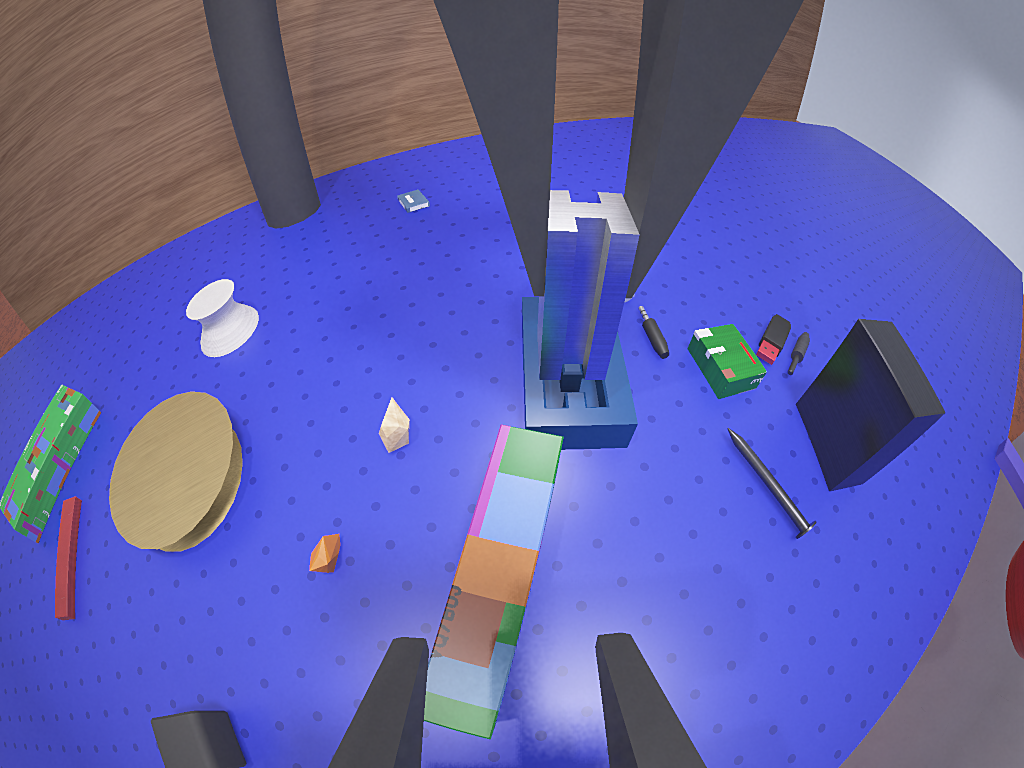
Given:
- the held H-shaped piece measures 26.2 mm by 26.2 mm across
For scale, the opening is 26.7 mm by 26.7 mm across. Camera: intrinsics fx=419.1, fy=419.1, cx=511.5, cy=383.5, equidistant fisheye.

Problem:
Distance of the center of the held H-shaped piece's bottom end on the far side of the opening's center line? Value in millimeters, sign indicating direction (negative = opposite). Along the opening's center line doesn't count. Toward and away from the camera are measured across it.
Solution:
-2
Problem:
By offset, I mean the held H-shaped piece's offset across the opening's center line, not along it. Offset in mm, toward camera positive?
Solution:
2 mm
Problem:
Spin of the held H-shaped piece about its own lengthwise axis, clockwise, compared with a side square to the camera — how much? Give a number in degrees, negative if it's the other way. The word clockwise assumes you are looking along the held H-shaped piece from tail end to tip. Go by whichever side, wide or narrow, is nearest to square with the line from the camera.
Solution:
-10.7
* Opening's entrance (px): [574, 381]
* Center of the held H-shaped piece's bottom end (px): [569, 355]
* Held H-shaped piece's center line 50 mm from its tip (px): [583, 255]
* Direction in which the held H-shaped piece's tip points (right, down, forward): [0.01, 0.61, 0.79]
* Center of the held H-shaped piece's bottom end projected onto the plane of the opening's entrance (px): [565, 384]
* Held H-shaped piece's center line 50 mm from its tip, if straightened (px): [583, 255]
